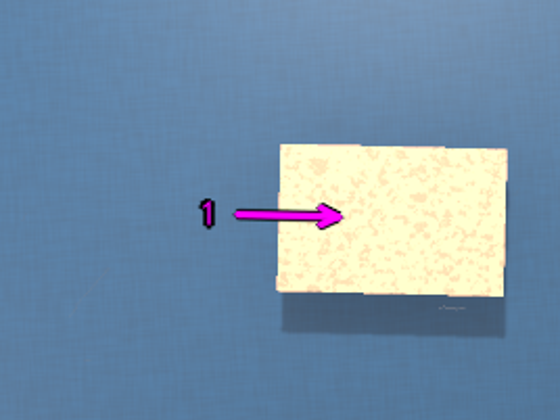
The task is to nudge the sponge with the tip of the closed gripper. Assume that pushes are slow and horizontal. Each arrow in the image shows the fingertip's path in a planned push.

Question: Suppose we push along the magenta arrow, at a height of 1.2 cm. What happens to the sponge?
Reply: It slides along with almost no turn.
